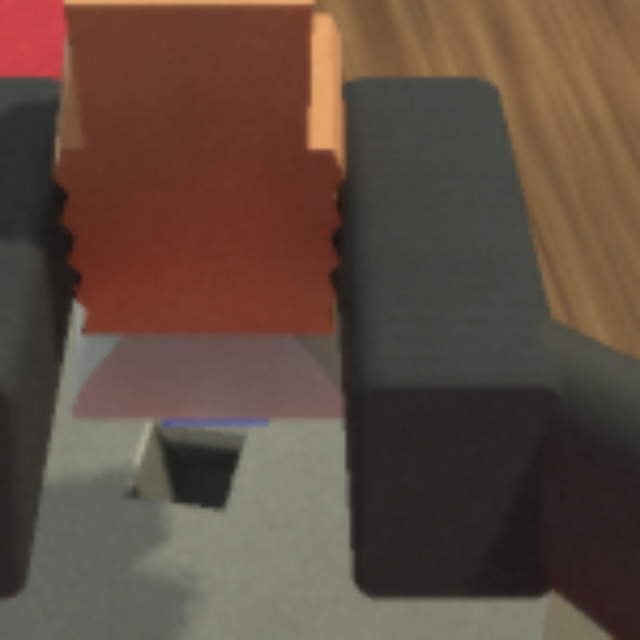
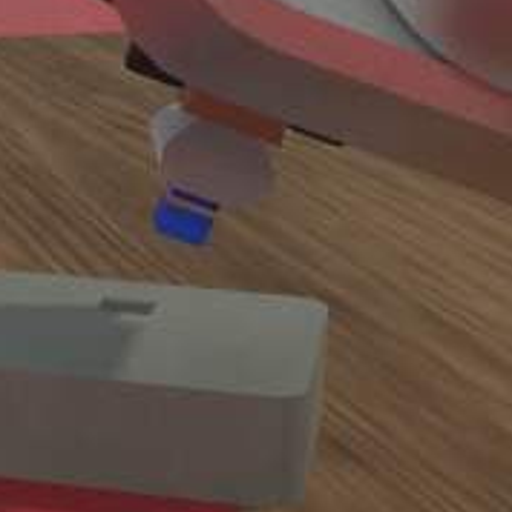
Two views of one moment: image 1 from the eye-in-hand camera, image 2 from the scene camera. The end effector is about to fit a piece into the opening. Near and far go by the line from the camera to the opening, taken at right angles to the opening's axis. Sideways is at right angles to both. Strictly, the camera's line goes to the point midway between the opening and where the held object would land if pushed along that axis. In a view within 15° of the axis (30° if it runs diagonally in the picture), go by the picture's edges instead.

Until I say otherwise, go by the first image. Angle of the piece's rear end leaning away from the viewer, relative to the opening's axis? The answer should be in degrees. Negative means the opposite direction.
-18
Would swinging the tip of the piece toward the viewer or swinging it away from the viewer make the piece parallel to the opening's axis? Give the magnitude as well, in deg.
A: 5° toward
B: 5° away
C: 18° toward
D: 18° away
C
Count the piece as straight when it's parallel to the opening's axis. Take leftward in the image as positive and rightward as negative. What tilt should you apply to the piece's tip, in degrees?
-12°
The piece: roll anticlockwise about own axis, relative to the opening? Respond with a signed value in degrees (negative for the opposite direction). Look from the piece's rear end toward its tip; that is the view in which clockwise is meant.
15
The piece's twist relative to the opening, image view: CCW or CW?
CCW
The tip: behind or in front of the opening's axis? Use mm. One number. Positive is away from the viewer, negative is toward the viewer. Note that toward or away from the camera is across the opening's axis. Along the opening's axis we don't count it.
-6
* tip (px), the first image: [216, 388]
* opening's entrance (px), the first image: [185, 463]
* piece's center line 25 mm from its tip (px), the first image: [208, 245]
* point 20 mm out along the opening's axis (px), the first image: [89, 348]
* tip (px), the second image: [176, 233]
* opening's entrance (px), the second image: [125, 305]
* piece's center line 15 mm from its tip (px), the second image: [211, 155]
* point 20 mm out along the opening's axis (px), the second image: [128, 191]
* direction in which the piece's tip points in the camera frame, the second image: [-0.35, 0.89, 0.28]
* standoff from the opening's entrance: 13 mm
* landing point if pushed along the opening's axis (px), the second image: [173, 308]
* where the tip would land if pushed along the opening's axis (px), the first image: [274, 463]
